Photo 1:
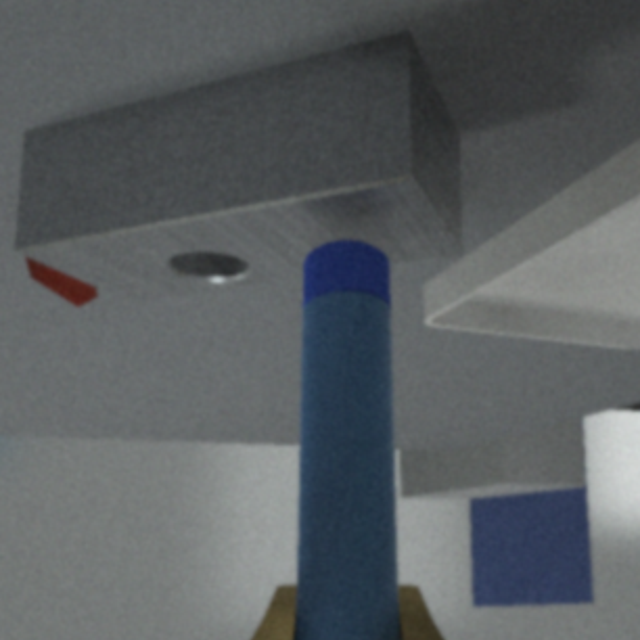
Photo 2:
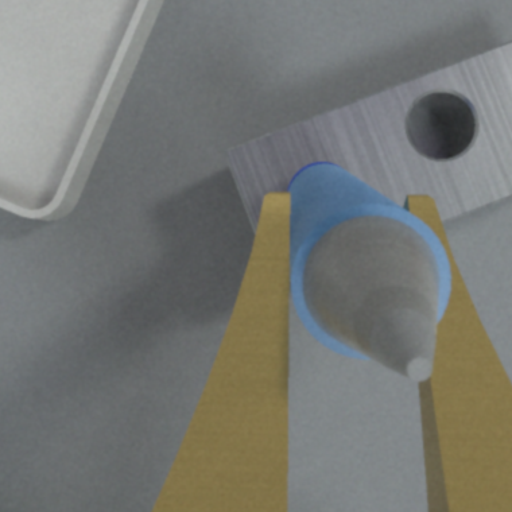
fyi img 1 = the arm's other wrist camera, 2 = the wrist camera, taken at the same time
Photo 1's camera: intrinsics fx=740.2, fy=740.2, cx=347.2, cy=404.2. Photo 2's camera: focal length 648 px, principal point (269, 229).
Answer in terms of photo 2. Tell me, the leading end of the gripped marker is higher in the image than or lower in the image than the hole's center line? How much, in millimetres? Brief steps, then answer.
Leading end at (321, 196), hole at (442, 124)
Gap along the axis ≈ 6.6 mm
Pushed straight in, it lands at (319, 198)
Its miss has a component of 73.1 px toward the bottom of the picture
Scale that way ≈ 3.52 px/mm
Offset = 73.1 / 3.52 = 20.8 mm
=> Lower, 20.8 mm

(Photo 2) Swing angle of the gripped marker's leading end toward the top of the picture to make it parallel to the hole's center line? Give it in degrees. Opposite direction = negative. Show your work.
Leading end at (321, 196)
50 mm back along its center line: (336, 222)
If it were straight, that would be at (337, 172)
The difference has a component of 49.5 px toward the bottom of the picture
At about 5.1 px/mm, that's 49.5 / 5.1 = 9.7 mm
Its tail end leans asin(9.7 / 50) = 11° that way, so its leading end points toward the top of the picture
=> -11
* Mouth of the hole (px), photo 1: (209, 267)
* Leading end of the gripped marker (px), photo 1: (346, 261)
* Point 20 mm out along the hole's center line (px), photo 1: (207, 345)
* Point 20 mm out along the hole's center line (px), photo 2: (461, 108)
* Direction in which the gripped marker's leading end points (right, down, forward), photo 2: [0.02, -0.15, 0.99]
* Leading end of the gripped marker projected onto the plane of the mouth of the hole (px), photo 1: (346, 233)

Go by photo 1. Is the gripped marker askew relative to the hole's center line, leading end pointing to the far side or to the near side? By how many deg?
Far side, 11°

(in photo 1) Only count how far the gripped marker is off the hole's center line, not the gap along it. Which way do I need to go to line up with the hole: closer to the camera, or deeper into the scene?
Deeper into the scene.
